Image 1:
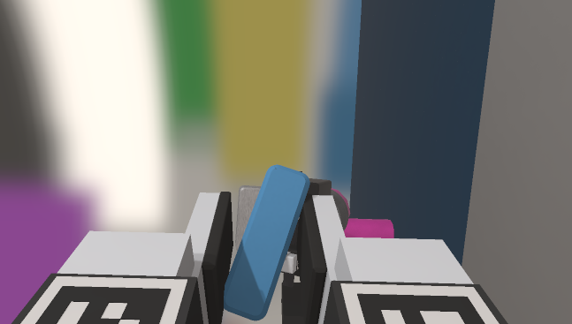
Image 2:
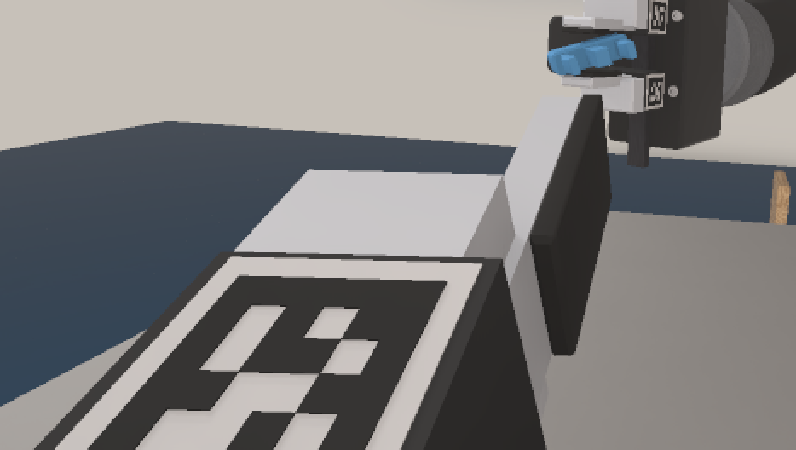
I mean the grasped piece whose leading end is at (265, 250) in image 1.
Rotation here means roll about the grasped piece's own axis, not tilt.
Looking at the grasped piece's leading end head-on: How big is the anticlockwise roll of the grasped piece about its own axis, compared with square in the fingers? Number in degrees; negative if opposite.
18
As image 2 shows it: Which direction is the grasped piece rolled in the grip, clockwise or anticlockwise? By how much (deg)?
Anticlockwise, 18°
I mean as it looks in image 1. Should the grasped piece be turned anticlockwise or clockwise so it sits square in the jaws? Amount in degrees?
Anticlockwise, 18°
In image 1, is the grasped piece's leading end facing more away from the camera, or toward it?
Away
